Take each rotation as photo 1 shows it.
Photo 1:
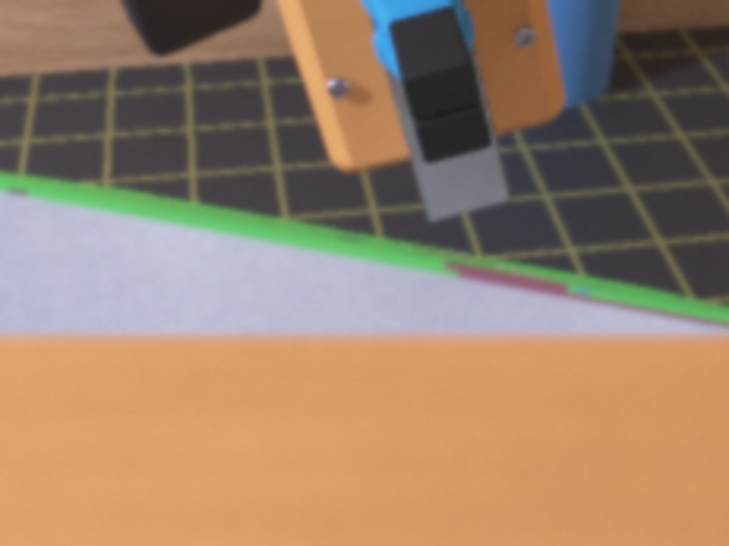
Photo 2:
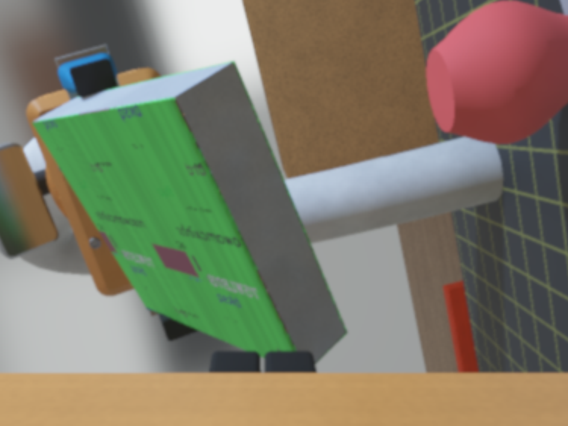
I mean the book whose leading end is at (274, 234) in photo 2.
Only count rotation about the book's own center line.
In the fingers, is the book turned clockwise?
Yes
